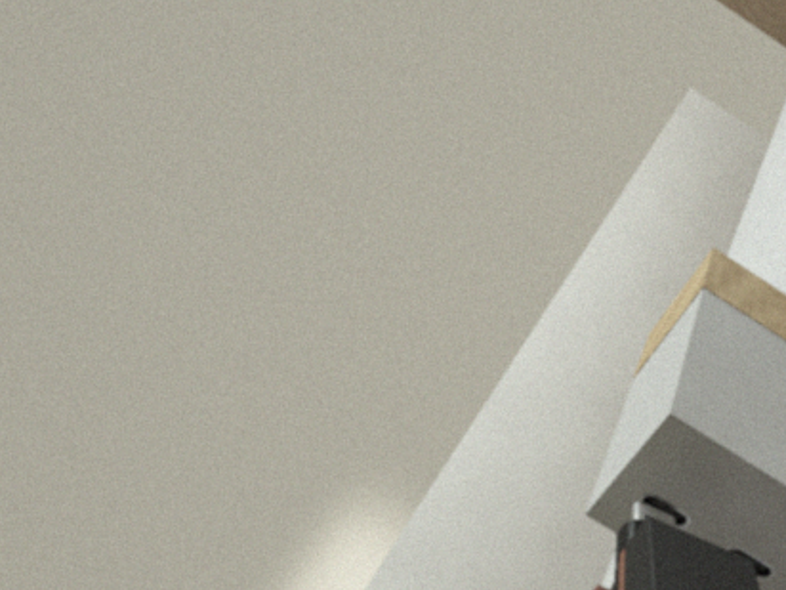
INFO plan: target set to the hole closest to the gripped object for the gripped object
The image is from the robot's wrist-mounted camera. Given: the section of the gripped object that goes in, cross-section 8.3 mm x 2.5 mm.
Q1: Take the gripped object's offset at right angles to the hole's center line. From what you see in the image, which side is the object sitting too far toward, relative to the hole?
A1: The left
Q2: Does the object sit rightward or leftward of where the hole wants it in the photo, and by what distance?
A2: Leftward, 1.8 mm
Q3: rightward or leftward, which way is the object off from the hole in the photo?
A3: leftward
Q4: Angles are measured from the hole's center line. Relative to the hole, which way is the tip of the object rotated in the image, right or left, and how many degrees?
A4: Left, 10 degrees
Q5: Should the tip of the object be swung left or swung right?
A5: It should be swung right.
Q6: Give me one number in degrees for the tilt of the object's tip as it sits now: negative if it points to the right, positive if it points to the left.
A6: +10°
